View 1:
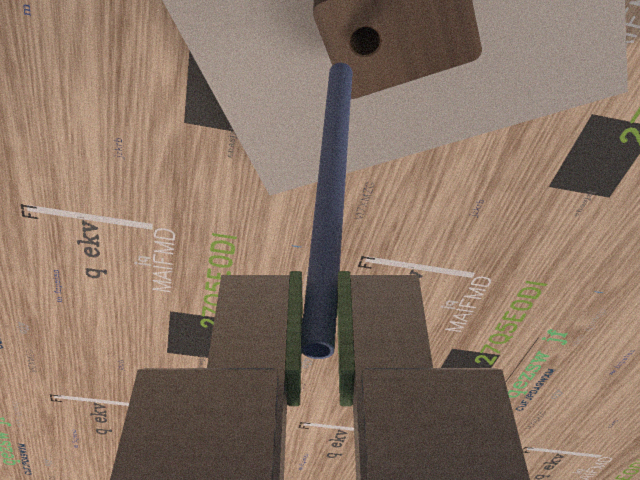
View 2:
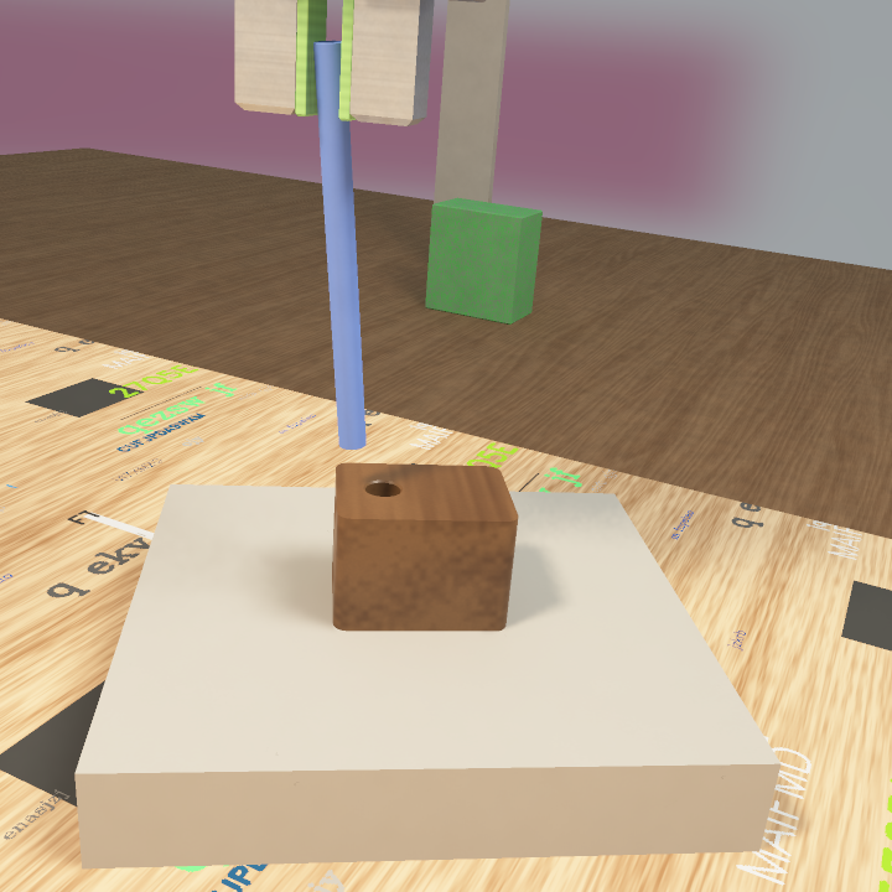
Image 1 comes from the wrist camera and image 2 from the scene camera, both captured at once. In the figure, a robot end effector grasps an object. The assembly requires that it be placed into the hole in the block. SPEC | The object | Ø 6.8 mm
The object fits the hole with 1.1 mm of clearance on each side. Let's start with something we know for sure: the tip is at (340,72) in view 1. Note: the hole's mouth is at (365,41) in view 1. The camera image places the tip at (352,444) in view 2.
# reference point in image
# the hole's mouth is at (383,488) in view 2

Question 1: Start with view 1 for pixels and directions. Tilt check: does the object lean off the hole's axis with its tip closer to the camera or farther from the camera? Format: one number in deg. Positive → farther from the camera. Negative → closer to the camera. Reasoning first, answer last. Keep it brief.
Tip at (340,72)
50 mm back along its center line: (330,192)
If it were straight, that would be at (345,179)
The difference has a component of 11.8 px farther from the camera
At about 3.32 px/mm, that's 11.8 / 3.32 = 3.6 mm
Its rear end leans asin(3.6 / 50) = 4° that way, so its tip points closer to the camera
Answer: -4
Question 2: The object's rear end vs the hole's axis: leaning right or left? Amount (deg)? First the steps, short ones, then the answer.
Tip at (340,72)
50 mm back along its center line: (330,192)
If it were straight, that would be at (345,179)
The difference has a component of 16.8 px left
At about 4.25 px/mm, that's 16.8 / 4.25 = 4.0 mm
Its rear end leans asin(4.0 / 50) = 5° that way, so its tip points right
Answer: left, 5°
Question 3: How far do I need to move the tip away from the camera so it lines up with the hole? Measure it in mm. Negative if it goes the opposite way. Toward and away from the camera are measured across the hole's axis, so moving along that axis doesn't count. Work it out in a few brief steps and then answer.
View 1: tip at (340,72), hole at (365,41)
View 2: tip at (352,444), hole at (383,488)
Let g be the gap along the axis, d the offset away from view 1's camera, and s the offset to the right in view 1
s ≈ -7.9 mm
In view 1 it looks 7.5 mm out along the axis: 0.45 g + 0.89 d + 0.04 s = 7.5
In view 2 it looks 10.6 mm out along the axis: 0.91 g - 0.42 d - 0.07 s = 10.6
Solving: g = 12.2 mm, d = 2.6 mm
Answer: -2.6
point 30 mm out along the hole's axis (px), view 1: (371,94)
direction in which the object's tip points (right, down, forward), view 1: [0.07, -0.75, 0.66]
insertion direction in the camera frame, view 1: [0.00, -0.69, 0.72]
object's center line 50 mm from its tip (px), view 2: (341,246)
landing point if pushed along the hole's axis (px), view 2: (350,488)
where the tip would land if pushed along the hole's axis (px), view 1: (339,52)
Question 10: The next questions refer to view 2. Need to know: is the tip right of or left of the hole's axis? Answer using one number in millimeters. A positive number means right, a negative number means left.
-8.2
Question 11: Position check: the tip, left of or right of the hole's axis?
left
